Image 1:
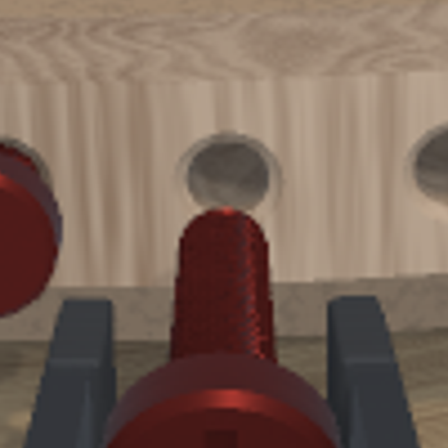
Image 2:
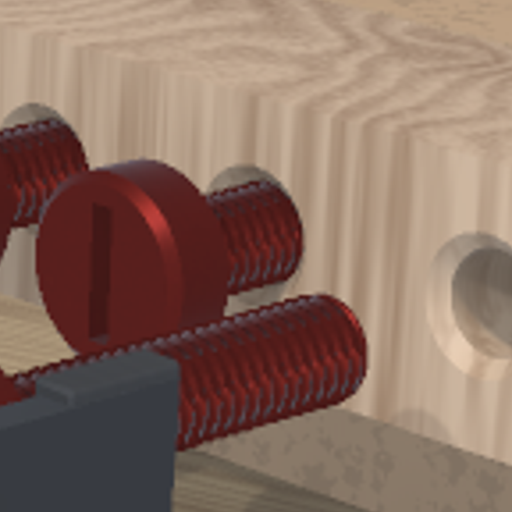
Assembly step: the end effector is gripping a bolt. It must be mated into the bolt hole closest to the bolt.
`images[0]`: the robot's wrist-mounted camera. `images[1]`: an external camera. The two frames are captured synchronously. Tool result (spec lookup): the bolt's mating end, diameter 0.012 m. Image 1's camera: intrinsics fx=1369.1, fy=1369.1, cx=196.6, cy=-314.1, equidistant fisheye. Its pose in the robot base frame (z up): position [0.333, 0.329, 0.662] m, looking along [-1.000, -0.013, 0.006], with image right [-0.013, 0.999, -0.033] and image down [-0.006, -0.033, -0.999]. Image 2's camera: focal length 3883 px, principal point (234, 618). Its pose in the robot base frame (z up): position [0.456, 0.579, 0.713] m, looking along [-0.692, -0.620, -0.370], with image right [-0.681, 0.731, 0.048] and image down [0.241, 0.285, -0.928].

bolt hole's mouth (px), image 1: (228, 184)
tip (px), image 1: (222, 246)
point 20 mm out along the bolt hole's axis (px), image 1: (229, 235)
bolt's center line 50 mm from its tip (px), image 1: (221, 439)
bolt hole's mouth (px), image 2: (482, 306)
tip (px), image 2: (328, 347)
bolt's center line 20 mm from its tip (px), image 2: (195, 385)
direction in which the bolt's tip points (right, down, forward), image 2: [0.69, -0.24, 0.69]
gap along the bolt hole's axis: 24.1 mm
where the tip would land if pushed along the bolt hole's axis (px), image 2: (476, 304)
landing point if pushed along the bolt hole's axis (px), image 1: (222, 183)

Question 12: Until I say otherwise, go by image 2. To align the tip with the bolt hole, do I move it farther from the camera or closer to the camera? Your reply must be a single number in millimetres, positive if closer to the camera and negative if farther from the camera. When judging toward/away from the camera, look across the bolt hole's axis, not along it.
+0.8

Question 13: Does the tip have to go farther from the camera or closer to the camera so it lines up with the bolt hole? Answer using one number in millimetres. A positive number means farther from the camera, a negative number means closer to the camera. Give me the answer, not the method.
-0.8

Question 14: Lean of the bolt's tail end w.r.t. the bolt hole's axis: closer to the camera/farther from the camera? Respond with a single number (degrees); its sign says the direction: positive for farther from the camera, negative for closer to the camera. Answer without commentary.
0

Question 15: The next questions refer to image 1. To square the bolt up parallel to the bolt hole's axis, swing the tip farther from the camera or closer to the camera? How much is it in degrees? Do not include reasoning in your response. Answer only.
0 degrees

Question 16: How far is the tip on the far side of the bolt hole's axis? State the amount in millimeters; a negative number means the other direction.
0.0
